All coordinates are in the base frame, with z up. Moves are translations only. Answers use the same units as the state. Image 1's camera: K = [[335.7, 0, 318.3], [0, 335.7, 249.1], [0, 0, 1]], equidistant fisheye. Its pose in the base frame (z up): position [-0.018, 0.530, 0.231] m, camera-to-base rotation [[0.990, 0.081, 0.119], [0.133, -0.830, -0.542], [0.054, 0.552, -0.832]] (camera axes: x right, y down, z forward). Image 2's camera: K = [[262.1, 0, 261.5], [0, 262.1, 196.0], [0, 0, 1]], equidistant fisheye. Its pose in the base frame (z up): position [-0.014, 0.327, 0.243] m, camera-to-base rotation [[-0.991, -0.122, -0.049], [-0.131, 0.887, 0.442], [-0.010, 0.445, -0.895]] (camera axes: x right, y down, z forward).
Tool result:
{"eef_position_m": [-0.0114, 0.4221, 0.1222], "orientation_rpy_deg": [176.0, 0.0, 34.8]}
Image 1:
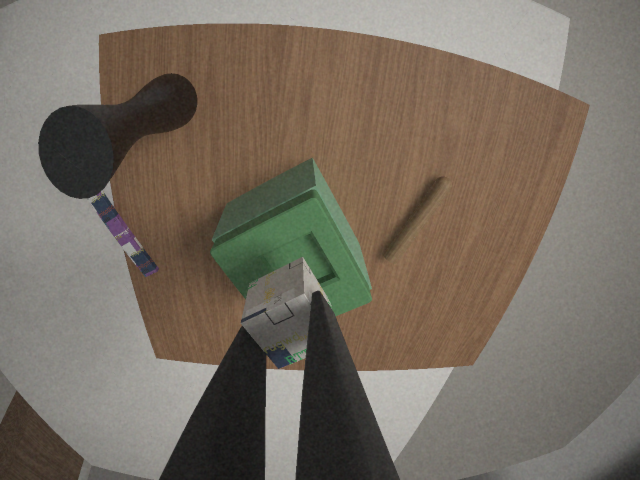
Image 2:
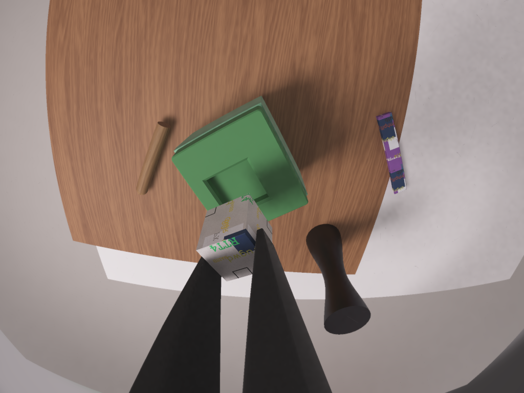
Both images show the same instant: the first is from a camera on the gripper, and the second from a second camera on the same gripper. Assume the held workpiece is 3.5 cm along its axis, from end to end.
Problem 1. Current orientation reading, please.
[176.0, 0.0, 34.8]
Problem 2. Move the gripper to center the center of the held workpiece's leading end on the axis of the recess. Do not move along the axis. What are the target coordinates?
[-0.0079, 0.4174, 0.1226]
